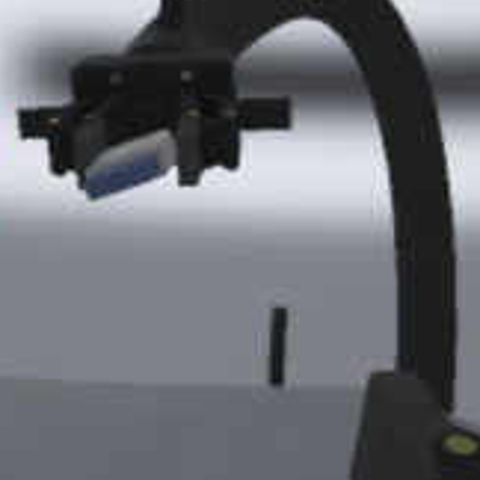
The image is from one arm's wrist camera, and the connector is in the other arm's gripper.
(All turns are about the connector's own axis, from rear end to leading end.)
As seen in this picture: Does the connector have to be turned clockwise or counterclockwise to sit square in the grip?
clockwise

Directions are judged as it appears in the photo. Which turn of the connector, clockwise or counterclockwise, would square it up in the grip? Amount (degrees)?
clockwise, 20°
